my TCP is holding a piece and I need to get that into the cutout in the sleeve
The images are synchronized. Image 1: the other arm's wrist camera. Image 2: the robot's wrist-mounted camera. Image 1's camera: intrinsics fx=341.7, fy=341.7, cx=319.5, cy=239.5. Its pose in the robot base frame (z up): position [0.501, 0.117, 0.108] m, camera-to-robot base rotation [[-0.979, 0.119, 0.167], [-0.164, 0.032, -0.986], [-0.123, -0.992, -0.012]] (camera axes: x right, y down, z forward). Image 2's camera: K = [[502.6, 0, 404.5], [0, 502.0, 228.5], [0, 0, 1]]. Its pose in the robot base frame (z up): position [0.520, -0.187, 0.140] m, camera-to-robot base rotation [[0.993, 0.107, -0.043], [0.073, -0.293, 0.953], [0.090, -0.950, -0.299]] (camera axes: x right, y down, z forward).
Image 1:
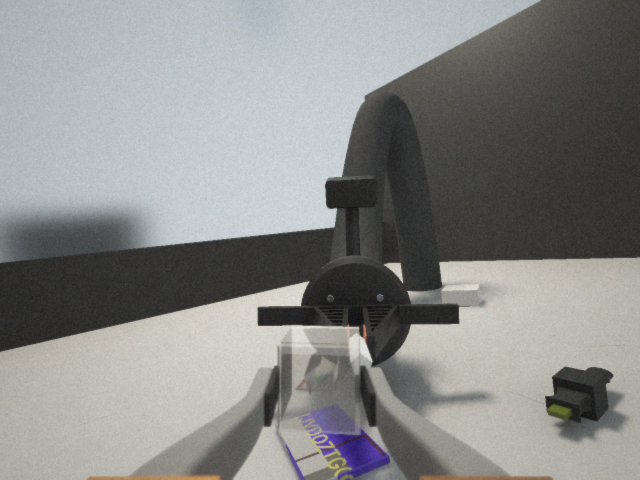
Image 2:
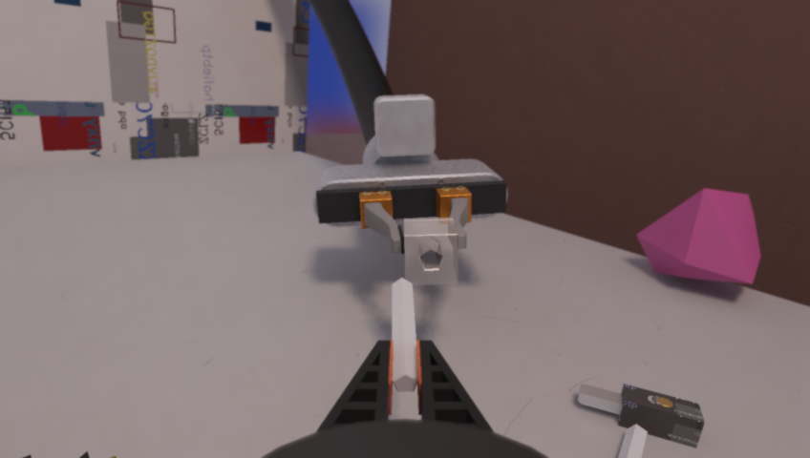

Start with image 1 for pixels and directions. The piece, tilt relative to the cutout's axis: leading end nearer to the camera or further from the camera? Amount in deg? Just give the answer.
8° nearer
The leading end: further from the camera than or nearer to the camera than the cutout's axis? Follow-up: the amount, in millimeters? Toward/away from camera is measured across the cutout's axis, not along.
5 mm further
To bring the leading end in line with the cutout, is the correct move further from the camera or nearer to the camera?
nearer
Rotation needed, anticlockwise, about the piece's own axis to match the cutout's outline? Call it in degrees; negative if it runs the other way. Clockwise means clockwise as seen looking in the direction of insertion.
1
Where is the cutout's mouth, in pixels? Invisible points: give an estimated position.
[325, 360]
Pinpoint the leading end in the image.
[361, 365]
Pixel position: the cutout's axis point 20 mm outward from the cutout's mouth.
[329, 342]
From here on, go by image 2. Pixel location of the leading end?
[402, 286]
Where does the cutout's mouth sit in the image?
[431, 260]
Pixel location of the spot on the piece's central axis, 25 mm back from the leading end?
[403, 325]
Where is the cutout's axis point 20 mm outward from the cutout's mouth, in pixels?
[434, 280]
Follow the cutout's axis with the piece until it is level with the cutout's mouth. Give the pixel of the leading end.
[402, 273]
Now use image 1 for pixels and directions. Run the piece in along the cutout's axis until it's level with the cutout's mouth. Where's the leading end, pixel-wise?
[362, 378]
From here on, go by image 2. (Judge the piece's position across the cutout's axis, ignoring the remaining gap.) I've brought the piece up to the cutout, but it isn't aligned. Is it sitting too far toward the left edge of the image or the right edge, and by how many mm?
The left edge, 12 mm
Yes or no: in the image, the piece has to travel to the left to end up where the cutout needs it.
No
